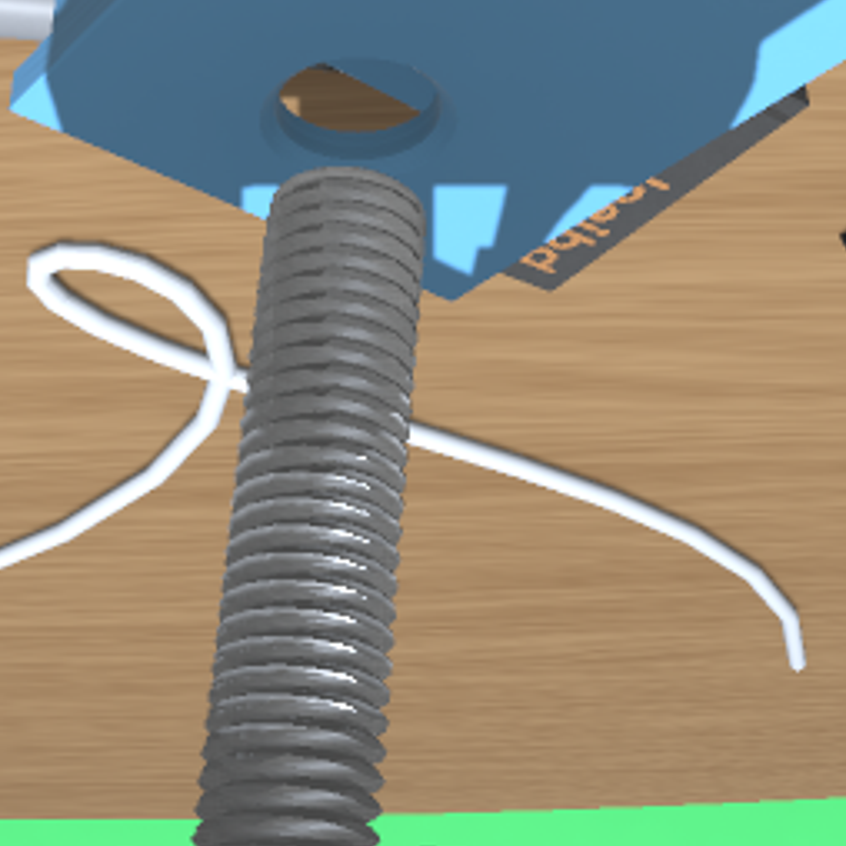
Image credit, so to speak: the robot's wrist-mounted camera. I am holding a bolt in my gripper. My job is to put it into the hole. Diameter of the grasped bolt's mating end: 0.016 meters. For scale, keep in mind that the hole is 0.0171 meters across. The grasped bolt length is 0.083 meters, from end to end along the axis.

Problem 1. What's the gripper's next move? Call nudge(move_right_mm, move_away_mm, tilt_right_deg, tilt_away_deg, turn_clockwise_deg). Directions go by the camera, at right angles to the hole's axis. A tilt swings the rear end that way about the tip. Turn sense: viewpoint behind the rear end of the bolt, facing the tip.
nudge(1.1, -0.6, 5, 0, 0)
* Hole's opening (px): [358, 122]
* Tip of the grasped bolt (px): [347, 210]
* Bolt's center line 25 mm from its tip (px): [325, 430]
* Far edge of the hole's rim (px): [358, 171]
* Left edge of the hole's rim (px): [274, 123]
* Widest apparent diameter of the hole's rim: 167 px
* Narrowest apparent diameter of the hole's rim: 103 px
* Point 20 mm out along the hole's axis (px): [360, 284]
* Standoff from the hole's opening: 10.7 mm
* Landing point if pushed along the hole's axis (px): [347, 126]
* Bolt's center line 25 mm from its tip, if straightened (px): [349, 431]
